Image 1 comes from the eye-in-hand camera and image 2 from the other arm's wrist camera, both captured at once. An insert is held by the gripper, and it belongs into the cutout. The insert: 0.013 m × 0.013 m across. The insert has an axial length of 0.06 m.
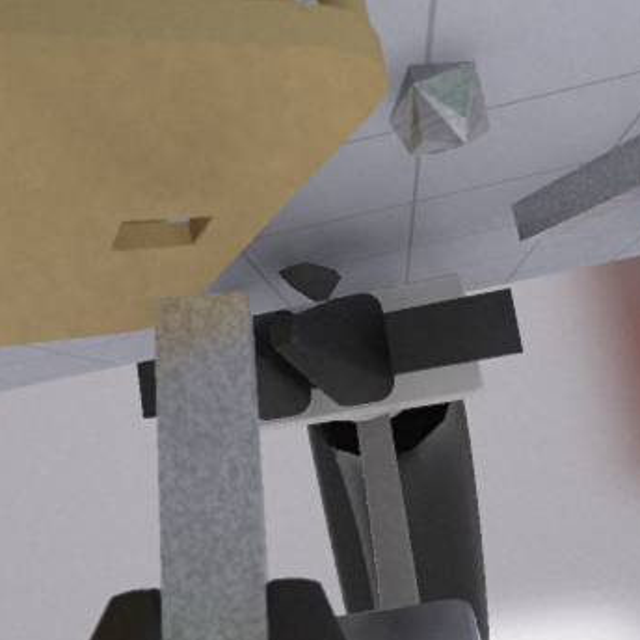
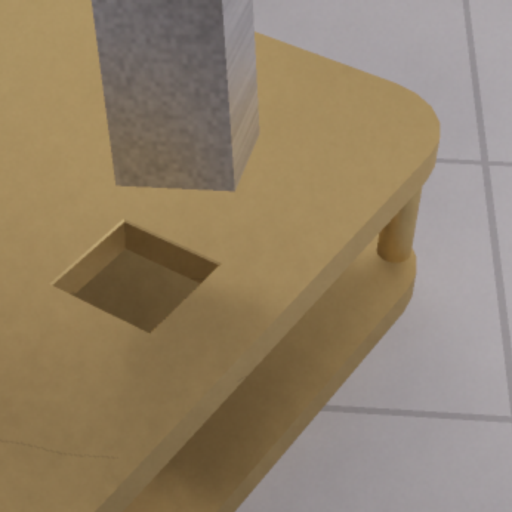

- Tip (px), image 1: [206, 309]
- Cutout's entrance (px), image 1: [160, 235]
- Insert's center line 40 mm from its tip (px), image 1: [218, 591]
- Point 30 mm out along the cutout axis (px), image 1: [193, 423]
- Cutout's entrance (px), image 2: [136, 273]
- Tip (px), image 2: [189, 159]
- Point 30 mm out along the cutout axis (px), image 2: [127, 45]
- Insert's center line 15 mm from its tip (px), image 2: [177, 27]
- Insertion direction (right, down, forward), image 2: [0.00, 0.68, 0.74]
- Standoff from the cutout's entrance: 14 mm
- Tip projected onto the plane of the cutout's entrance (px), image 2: [189, 256]
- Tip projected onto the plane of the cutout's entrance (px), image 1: [190, 220]
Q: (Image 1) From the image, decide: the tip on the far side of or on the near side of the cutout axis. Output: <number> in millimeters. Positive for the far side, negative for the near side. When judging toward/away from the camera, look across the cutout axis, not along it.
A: -5
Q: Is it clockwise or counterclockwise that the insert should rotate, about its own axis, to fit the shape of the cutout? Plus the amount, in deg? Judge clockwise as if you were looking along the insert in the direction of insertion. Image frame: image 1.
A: Clockwise, 21 degrees
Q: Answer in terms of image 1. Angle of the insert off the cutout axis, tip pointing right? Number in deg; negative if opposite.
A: 7
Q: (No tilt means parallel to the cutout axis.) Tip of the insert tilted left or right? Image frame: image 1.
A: Right
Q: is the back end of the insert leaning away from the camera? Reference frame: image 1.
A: no
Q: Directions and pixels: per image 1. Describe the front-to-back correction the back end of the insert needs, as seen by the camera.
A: Leaning away from the camera
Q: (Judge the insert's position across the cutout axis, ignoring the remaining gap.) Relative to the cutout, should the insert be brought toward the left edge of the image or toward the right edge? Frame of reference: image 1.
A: It should be brought toward the left edge.
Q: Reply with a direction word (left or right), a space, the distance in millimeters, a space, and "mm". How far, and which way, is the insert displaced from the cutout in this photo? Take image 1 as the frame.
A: right 5 mm
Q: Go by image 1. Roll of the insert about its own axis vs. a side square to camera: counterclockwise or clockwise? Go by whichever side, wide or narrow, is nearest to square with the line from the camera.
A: Counterclockwise
